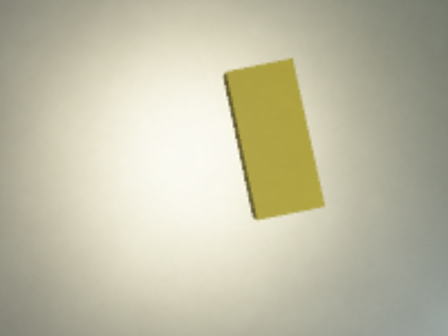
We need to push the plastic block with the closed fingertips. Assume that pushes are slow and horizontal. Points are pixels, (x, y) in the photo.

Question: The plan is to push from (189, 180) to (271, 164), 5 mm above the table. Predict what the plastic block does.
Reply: It slides, and turns counterclockwise by about 25° (seen from above).
